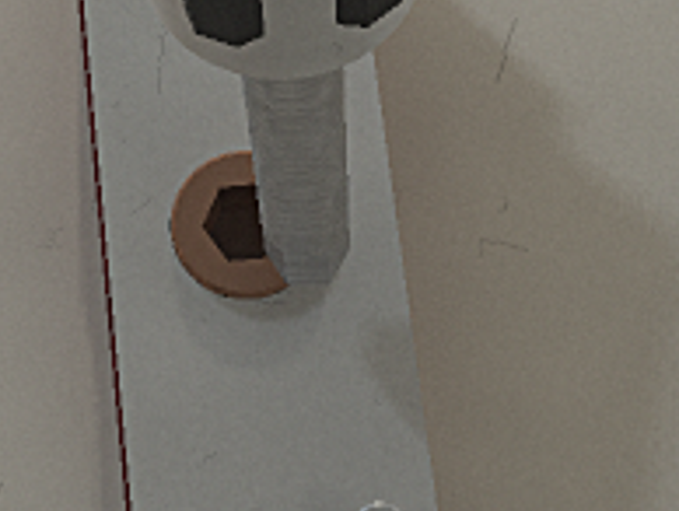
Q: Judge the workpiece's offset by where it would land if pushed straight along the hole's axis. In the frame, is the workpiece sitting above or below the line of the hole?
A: Below
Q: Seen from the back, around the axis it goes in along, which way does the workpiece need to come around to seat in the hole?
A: Counterclockwise
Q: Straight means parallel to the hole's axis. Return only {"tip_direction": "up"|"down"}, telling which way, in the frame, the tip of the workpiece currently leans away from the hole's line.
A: {"tip_direction": "down"}
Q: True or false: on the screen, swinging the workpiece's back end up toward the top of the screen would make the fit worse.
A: True
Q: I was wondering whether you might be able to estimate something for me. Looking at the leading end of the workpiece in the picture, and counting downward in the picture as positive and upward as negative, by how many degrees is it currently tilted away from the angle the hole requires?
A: +5°
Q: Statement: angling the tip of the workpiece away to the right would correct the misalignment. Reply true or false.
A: false
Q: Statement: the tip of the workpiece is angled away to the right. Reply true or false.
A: true
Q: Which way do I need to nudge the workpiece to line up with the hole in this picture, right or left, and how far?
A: Left, 6 mm
